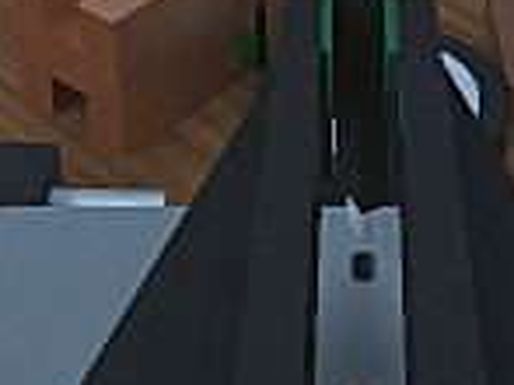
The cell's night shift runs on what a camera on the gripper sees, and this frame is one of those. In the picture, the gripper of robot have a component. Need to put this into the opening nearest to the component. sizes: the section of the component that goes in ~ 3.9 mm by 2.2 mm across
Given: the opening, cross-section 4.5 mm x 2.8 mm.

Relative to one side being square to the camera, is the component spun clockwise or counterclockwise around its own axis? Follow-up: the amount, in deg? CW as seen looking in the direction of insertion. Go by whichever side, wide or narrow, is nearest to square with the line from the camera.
Hard to tell from this view: somewhere between 16 degrees counterclockwise and 47 degrees counterclockwise. A closer look or another angle would help.
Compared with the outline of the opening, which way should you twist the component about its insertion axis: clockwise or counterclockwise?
Twist it clockwise.
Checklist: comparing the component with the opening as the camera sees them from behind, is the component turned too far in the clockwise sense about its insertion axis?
No
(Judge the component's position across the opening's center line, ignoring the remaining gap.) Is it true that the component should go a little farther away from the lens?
No
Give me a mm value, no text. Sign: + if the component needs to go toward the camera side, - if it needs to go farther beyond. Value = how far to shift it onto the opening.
1.8
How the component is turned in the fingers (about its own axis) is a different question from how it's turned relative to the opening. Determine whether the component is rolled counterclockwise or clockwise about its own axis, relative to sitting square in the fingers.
counterclockwise
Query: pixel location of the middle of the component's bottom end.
(361, 237)
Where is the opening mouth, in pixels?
(363, 266)
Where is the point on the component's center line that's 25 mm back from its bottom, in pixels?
(361, 46)
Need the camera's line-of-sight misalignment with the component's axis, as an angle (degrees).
47 degrees
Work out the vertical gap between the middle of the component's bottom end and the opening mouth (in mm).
2.3 mm
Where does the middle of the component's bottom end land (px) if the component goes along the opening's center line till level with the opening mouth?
(361, 253)
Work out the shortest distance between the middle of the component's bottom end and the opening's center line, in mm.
1.9 mm
